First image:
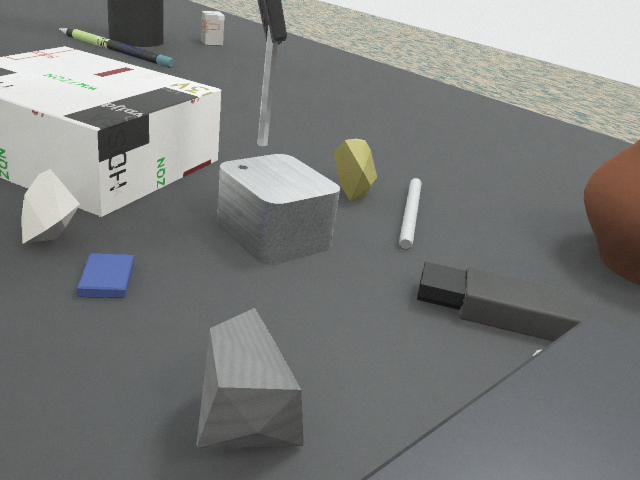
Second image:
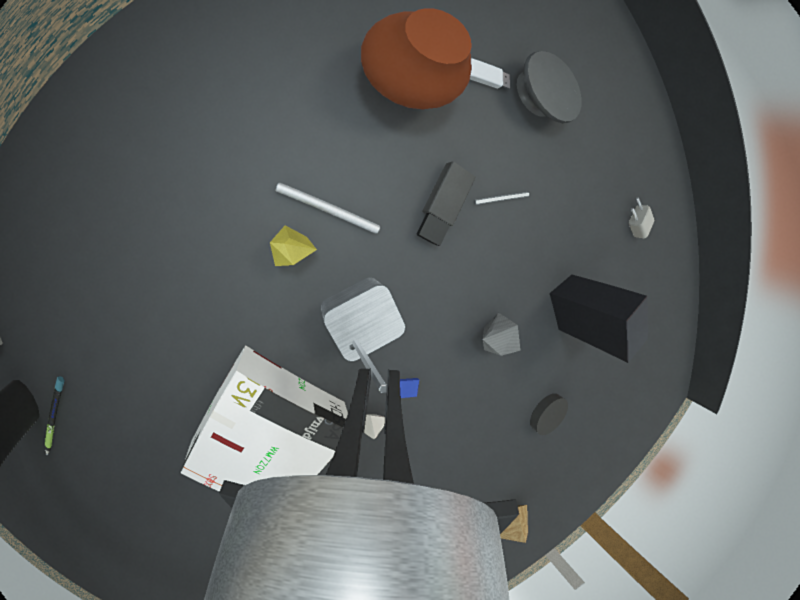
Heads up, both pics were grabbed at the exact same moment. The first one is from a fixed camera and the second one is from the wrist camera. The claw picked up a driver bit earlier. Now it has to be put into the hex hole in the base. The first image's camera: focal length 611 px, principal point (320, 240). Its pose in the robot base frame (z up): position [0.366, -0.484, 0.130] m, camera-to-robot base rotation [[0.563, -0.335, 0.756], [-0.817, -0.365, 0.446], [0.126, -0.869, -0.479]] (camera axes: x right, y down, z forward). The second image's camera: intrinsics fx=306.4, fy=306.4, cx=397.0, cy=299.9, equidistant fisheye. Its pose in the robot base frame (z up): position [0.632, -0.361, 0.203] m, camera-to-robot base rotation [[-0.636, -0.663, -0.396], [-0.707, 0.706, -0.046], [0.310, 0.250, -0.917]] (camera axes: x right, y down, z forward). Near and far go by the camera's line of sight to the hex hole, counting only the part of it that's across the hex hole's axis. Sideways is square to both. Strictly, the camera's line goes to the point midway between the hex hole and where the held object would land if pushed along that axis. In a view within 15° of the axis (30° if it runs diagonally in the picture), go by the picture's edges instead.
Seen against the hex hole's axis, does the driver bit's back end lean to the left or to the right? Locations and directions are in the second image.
Right
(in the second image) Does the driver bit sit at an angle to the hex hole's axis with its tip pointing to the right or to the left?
Left
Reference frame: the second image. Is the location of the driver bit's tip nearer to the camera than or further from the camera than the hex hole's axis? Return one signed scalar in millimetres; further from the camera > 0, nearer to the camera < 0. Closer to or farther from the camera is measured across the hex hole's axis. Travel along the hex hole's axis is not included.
-6.9
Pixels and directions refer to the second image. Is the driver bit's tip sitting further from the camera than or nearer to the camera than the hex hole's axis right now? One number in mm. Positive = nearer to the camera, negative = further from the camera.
6.9
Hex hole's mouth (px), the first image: (243, 167)
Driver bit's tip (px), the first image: (262, 144)
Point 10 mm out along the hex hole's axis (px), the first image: (244, 145)
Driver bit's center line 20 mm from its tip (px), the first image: (266, 98)
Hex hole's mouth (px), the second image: (352, 347)
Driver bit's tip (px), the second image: (355, 342)
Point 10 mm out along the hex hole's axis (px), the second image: (355, 353)
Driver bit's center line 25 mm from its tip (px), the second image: (366, 360)
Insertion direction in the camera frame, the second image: [-0.31, -0.25, 0.92]
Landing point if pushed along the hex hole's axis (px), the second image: (352, 336)
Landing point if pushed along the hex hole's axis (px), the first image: (260, 167)
